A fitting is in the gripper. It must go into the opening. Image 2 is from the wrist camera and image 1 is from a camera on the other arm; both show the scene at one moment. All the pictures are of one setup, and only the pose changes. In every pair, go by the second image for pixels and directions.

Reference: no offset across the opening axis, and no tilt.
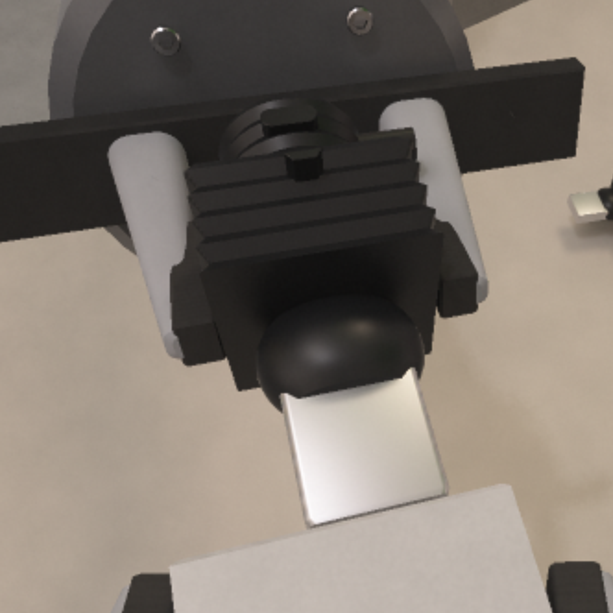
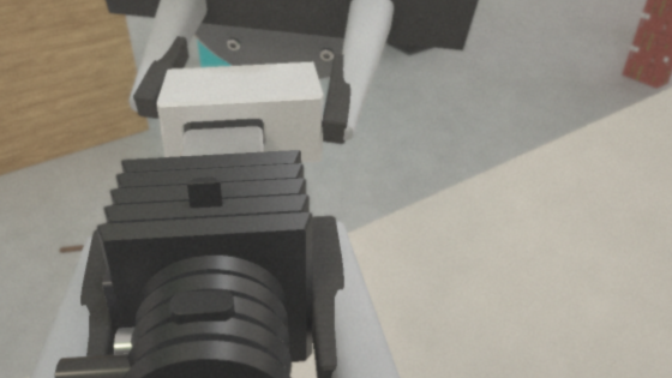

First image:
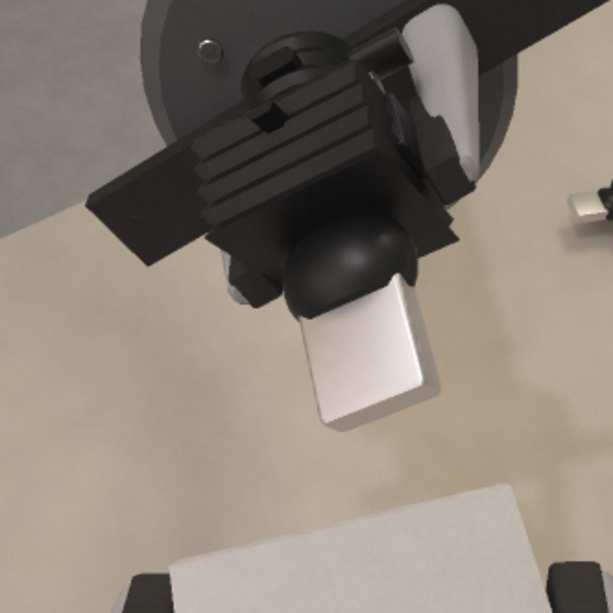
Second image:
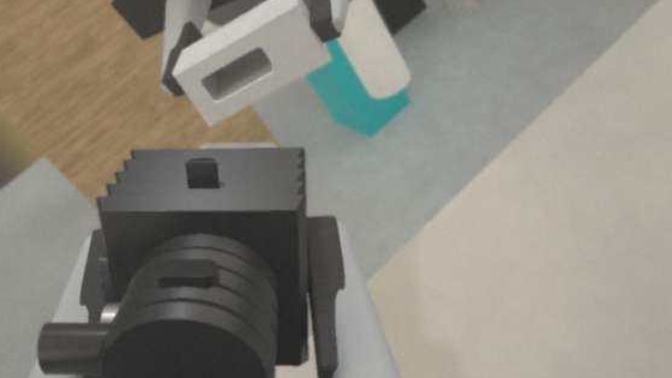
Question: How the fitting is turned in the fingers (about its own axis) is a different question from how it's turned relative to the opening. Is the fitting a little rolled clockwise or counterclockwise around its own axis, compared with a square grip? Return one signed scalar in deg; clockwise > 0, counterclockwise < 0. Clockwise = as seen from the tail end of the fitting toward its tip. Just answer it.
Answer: 0

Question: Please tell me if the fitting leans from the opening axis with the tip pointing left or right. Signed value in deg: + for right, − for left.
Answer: 4

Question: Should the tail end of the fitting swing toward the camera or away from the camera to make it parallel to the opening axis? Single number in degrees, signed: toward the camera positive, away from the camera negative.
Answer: -5

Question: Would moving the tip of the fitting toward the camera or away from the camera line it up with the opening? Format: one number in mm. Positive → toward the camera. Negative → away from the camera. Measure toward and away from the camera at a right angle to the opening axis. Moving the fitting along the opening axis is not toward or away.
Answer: 11.9
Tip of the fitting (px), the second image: [239, 155]
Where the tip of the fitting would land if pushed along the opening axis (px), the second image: [242, 115]

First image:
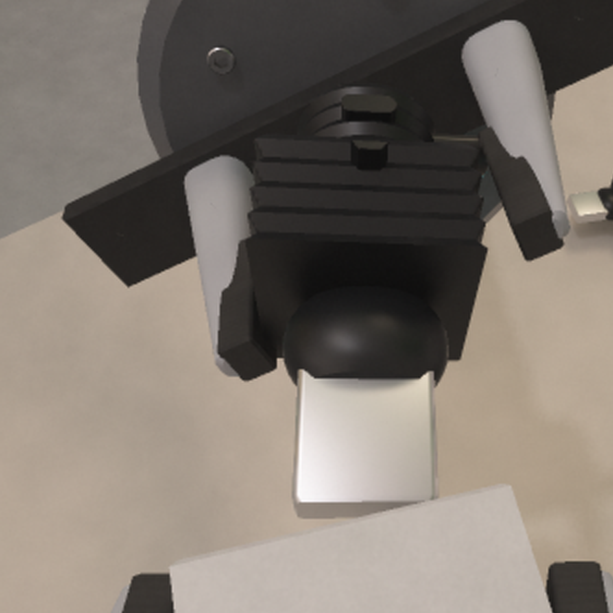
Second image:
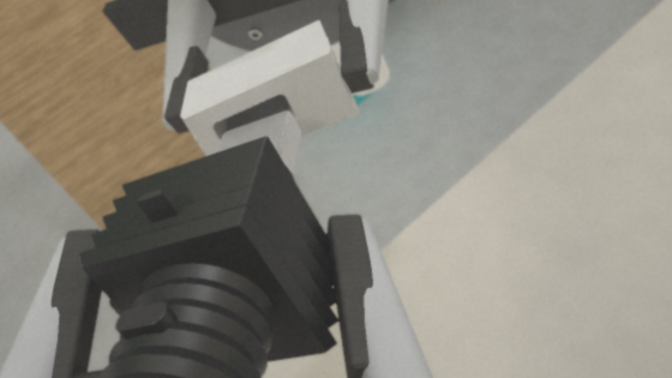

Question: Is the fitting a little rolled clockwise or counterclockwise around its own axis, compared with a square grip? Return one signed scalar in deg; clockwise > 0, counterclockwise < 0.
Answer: -26

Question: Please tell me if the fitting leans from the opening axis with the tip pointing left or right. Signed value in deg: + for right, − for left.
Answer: 12

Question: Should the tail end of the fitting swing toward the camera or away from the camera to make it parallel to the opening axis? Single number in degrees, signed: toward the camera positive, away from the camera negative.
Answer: 4

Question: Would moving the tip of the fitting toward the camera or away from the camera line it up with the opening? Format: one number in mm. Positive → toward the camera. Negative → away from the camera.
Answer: 0.4
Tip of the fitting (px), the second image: [262, 132]
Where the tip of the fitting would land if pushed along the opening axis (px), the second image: [261, 123]
